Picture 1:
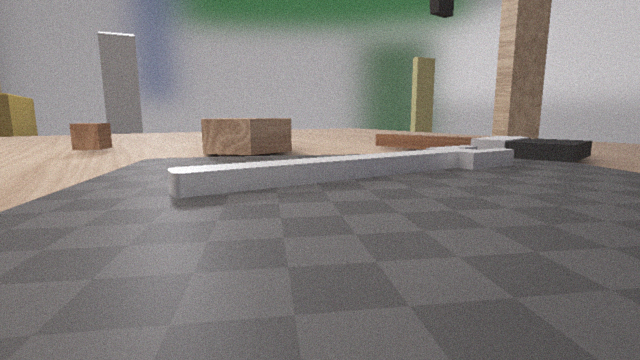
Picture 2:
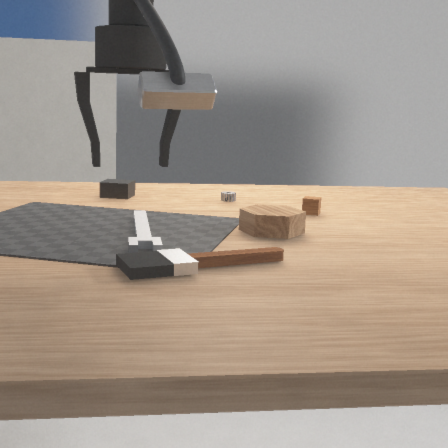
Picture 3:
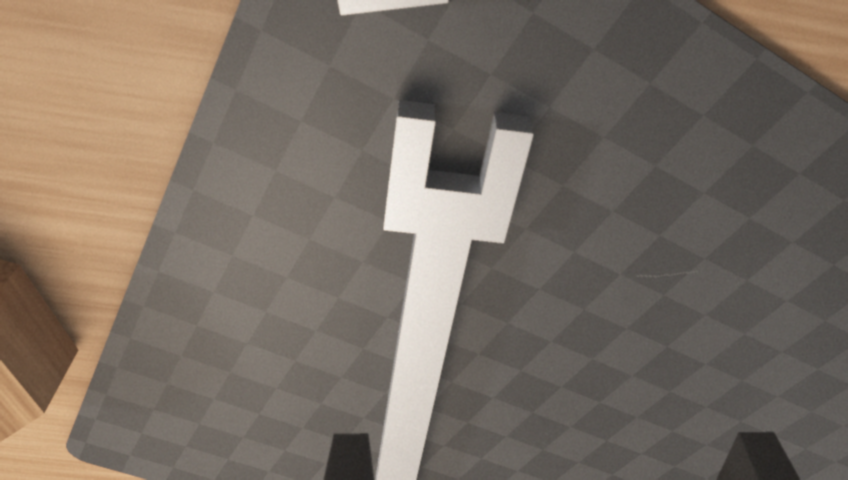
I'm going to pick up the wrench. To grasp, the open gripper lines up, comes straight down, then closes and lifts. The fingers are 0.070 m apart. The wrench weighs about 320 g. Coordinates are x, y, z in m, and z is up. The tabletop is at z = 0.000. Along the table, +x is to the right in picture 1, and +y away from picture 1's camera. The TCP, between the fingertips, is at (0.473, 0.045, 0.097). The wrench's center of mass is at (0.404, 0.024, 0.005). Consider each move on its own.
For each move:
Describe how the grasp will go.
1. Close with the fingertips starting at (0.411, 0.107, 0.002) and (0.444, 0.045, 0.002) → A finger hits the wrench on the way in.
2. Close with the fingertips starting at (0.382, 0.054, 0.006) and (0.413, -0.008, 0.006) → It's held firmly, and lifts cleanly.
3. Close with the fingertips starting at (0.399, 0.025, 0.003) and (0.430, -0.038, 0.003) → A finger hits the wrench on the way in.
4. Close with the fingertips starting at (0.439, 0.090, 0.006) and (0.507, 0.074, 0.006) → It swings in the fingers, since they grip too far from its center of mass.
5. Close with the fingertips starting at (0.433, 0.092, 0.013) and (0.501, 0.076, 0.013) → The fingers miss it, and close on air.
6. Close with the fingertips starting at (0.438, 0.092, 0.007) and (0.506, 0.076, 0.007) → It swings in the fingers, since they grip too far from its center of mass.
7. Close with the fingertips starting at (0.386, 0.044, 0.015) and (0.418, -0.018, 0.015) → The fingers miss it, and close on air.
